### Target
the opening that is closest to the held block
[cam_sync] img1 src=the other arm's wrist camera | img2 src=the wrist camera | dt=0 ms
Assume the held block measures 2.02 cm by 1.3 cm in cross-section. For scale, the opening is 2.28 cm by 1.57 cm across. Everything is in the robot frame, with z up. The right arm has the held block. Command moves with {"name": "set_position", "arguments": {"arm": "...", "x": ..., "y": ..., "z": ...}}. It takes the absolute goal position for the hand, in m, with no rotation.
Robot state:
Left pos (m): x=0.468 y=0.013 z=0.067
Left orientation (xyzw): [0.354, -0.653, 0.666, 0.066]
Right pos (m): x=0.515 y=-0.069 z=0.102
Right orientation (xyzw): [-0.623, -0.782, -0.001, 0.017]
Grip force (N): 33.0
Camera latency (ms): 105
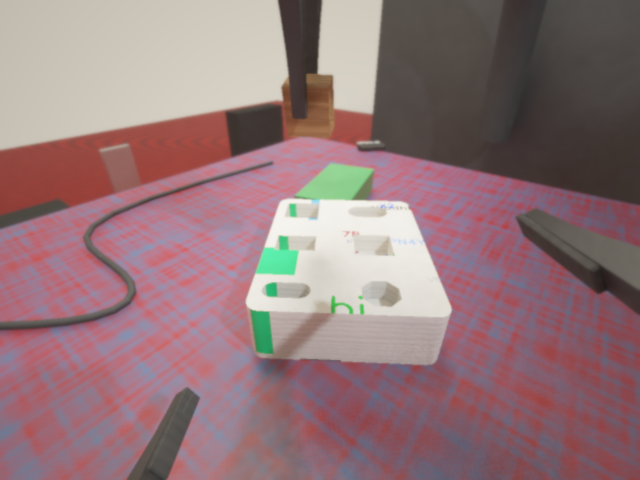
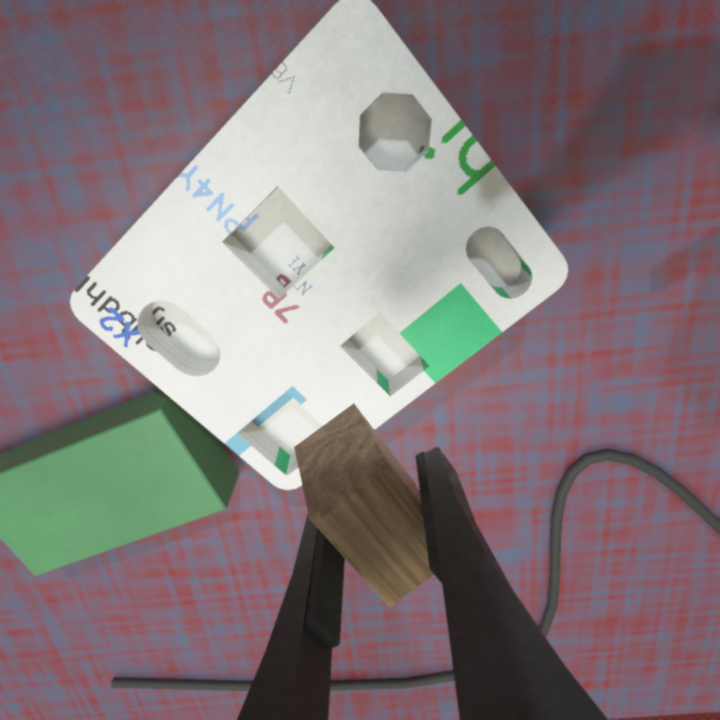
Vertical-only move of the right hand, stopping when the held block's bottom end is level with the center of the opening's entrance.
{"name": "set_position", "arguments": {"arm": "right", "x": 0.515, "y": -0.069, "z": 0.040}}
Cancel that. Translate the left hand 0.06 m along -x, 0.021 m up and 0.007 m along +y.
{"name": "set_position", "arguments": {"arm": "left", "x": 0.408, "y": 0.020, "z": 0.088}}
